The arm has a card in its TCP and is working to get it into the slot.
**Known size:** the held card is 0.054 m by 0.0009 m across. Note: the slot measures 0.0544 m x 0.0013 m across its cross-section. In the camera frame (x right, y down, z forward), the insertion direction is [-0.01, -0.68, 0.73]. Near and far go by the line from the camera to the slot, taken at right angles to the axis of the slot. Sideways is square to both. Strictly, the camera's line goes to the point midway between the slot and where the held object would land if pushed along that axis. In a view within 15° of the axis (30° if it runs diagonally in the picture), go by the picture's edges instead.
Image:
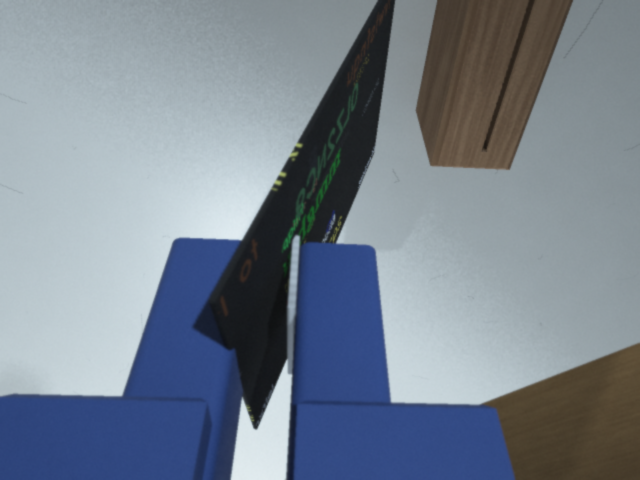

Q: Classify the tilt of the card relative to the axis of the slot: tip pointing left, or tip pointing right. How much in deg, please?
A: Right, 22°
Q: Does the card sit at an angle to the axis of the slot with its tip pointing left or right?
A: Right
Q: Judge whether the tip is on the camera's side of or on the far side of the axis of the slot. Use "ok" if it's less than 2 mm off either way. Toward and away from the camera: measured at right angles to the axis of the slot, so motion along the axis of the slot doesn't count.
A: Camera's side
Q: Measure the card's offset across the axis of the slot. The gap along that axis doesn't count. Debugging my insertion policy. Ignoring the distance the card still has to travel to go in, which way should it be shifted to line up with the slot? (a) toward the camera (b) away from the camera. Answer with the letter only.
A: b
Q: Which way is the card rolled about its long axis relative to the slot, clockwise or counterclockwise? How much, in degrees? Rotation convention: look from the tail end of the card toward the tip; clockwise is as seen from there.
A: 0°
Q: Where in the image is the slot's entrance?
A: (511, 65)
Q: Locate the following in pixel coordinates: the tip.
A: (383, 76)
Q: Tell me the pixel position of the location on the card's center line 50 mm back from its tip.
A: (316, 218)
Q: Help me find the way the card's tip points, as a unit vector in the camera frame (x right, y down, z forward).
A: [0.33, -0.76, 0.57]
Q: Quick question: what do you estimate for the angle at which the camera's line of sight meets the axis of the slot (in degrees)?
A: 31°
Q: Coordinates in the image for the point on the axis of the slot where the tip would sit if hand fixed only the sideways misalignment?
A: (518, 76)
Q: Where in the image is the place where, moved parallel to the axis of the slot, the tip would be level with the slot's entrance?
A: (381, 65)
